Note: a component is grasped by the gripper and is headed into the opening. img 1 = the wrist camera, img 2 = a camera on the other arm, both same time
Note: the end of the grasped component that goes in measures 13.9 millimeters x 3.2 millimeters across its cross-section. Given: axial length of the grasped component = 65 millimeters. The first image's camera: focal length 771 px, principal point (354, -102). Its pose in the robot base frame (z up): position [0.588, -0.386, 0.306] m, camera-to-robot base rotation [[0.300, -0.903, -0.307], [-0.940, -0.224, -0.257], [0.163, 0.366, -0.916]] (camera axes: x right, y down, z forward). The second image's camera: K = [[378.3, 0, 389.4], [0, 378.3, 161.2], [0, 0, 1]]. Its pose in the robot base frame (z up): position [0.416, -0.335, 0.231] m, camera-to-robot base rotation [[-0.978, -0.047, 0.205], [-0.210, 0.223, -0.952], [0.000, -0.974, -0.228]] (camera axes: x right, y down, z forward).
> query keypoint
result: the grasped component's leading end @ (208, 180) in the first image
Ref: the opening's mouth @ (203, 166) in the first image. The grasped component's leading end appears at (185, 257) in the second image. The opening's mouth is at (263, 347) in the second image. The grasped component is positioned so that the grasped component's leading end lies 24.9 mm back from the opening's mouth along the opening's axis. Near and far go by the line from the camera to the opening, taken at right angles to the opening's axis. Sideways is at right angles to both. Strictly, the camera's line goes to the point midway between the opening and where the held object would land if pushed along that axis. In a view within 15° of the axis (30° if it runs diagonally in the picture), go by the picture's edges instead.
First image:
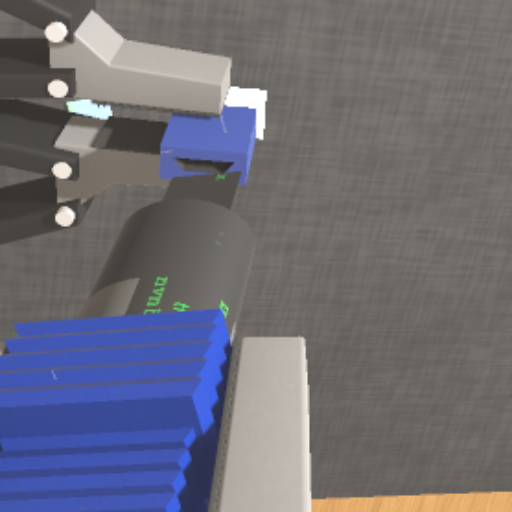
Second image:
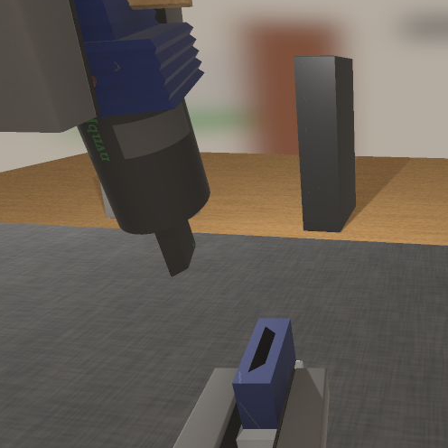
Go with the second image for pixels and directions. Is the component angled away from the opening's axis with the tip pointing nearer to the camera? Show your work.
Tip at (185, 257)
50 mm back along its center line: (115, 54)
If it were straight, that would be at (132, 52)
The difference has a component of 1.0 px nearer to the camera
At about 0.69 px/mm, that's 1.0 / 0.69 = 1.4 mm
Its tail end leans asin(1.4 / 50) = 2° that way, so its tip points further from the camera
Answer: No
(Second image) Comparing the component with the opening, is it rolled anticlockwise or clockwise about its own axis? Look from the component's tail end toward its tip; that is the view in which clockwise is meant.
Anticlockwise
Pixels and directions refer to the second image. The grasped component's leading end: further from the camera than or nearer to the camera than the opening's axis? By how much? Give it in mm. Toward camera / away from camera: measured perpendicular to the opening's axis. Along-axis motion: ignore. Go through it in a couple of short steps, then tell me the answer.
The second image: tip at (185, 257), opening at (263, 347)
The first image: tip at (208, 180), opening at (203, 166)
Let g be the gap along the axis, d the offset away from the second image's camera, and s the offset to the right in the second image
s ≈ -13.1 mm
In the second image it looks 26.2 mm out along the axis: 0.69 g + 0.73 d + 0.06 s = 26.2
In the first image it looks 2.3 mm out along the axis: 0.66 g - 0.49 d + 0.57 s = 2.3
Solving: g = 24.8 mm, d = 13.5 mm
Answer: Further, 13.5 mm
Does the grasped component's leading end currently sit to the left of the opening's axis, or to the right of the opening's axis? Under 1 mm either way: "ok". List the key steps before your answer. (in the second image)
Tip at (185, 257), opening at (263, 347)
Gap along the axis ≈ 24.9 mm
Pushed straight in, it lands at (204, 331)
Its miss has a component of 54.7 px to the left
Scale that way ≈ 4.19 px/mm
Offset = 54.7 / 4.19 = 13.1 mm
Answer: Left
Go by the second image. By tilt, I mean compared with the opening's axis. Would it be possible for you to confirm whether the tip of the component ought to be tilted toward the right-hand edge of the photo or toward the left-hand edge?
It ought to be tilted toward the left-hand edge.
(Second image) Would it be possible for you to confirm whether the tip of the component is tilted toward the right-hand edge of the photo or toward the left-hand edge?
It is tilted toward the right-hand edge.
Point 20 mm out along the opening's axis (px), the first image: (184, 232)
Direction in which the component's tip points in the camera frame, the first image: [0.06, -0.32, 0.95]
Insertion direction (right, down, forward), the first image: [0.01, -0.36, 0.93]
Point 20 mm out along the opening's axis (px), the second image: (253, 288)
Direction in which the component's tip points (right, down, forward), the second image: [0.03, 0.90, 0.44]
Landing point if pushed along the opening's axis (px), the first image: (229, 102)
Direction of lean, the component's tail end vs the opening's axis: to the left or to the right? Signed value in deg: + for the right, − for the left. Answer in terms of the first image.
-3
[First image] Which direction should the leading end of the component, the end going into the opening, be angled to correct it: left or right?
left
